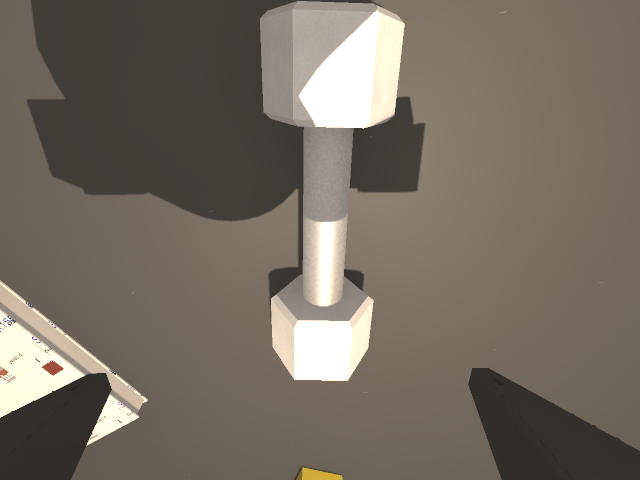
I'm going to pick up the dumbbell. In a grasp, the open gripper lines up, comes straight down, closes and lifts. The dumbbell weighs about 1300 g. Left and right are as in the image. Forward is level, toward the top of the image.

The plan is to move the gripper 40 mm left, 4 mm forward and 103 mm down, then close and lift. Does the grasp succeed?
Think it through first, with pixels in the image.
Open fingertips: (136, 222) and (320, 221)
Their height above the table: 29 mm
Way in: a finger hits the dumbbell at (326, 222).
Answer: No.
